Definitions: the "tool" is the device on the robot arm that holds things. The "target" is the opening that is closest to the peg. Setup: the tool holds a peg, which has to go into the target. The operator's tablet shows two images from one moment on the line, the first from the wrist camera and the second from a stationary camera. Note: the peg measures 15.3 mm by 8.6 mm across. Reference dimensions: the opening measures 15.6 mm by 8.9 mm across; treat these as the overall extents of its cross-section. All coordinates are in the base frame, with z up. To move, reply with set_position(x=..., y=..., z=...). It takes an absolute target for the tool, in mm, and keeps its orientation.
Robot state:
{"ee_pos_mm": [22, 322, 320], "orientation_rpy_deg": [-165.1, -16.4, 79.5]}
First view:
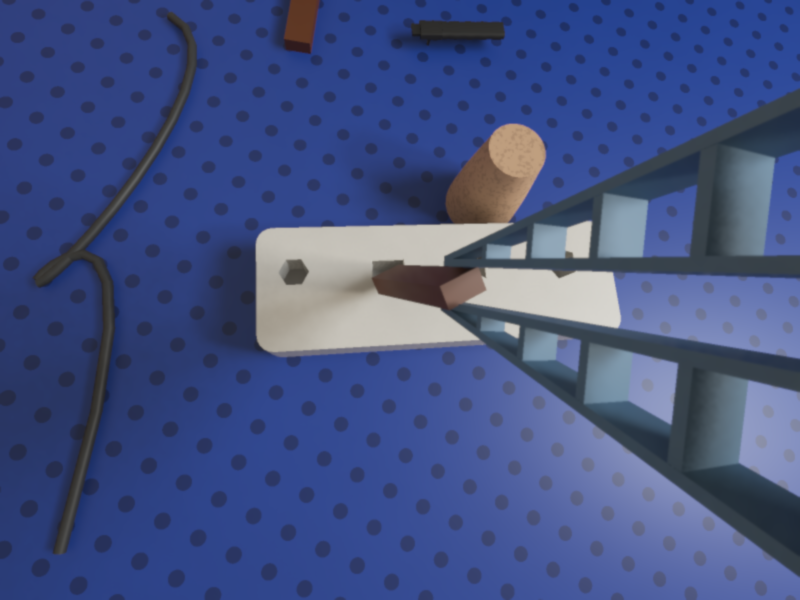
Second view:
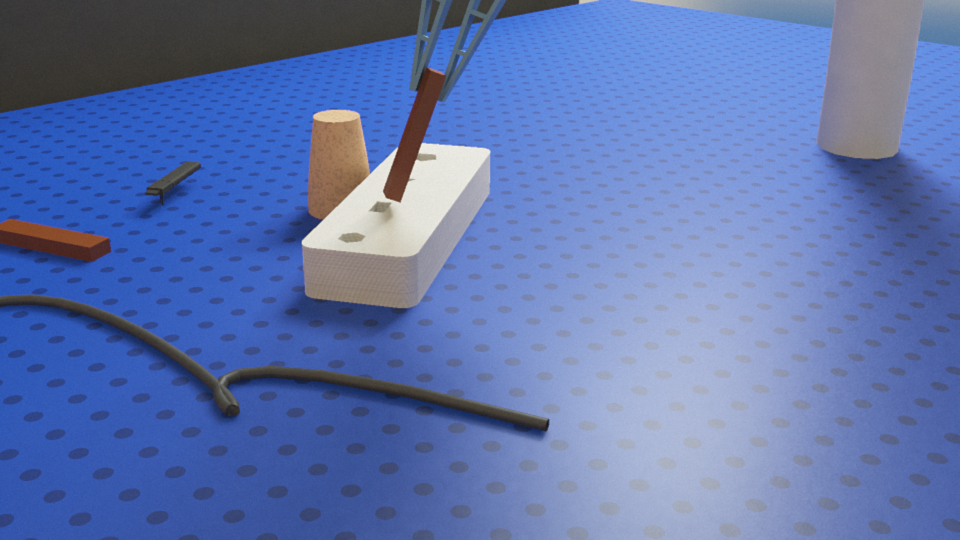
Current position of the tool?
[22, 322, 320]
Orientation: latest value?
[-165.1, -16.4, 79.5]
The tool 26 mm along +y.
set_position(x=22, y=348, z=320)
